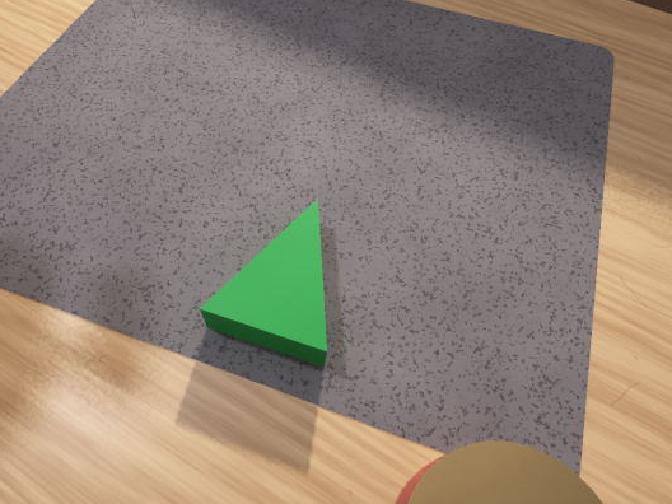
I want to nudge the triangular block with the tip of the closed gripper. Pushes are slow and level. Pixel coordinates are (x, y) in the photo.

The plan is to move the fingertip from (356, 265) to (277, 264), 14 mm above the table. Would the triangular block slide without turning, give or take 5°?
No.
